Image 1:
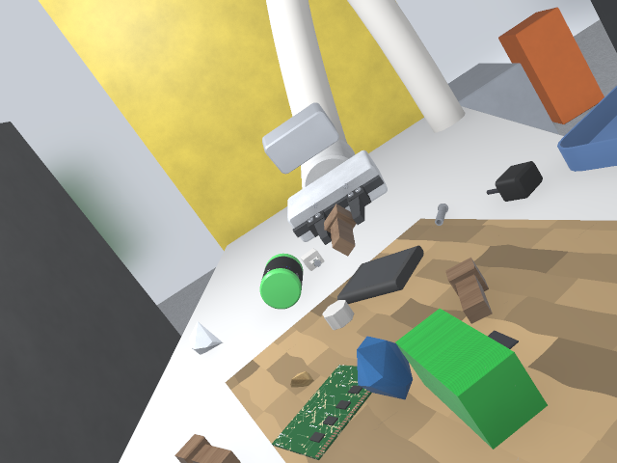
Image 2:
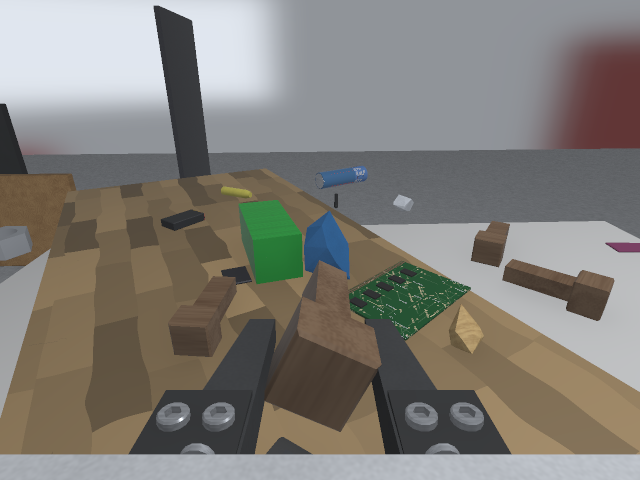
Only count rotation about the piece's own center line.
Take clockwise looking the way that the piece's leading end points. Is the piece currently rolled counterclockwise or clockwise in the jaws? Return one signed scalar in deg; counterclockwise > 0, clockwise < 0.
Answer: -25

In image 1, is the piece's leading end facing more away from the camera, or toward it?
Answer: toward

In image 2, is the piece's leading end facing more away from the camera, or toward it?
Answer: away
